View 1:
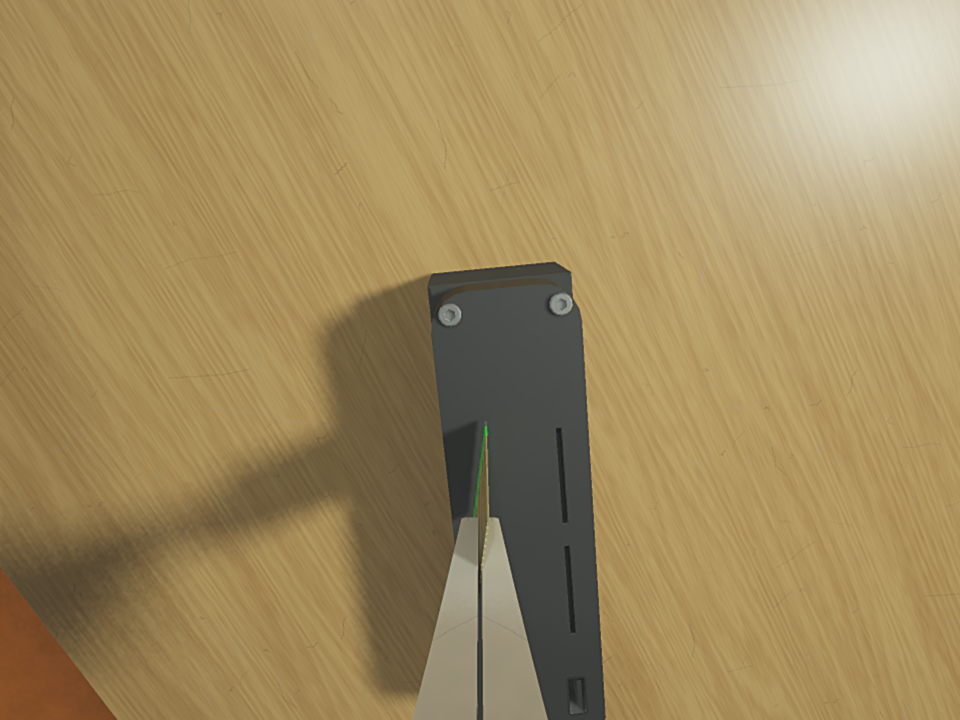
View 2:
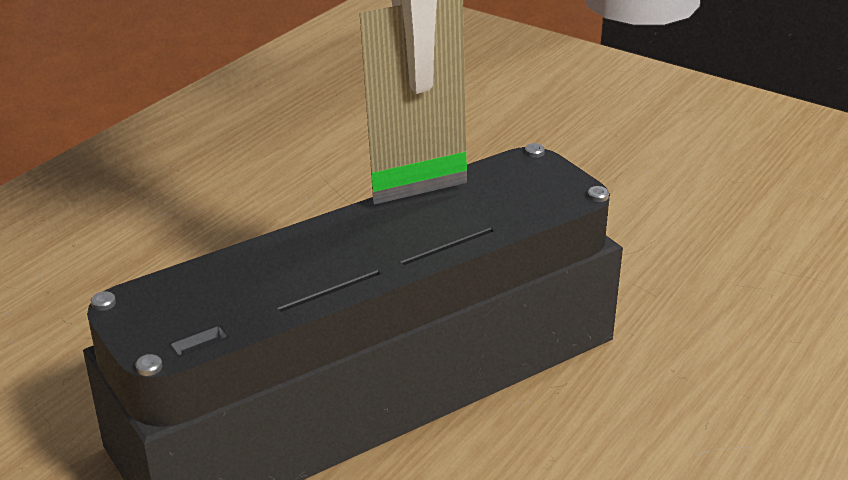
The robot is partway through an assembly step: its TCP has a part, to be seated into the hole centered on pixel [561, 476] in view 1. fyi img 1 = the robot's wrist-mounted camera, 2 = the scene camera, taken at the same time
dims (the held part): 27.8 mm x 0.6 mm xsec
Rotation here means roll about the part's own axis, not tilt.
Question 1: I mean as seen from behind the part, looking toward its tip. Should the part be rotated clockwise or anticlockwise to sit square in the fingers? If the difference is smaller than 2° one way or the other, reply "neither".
anticlockwise
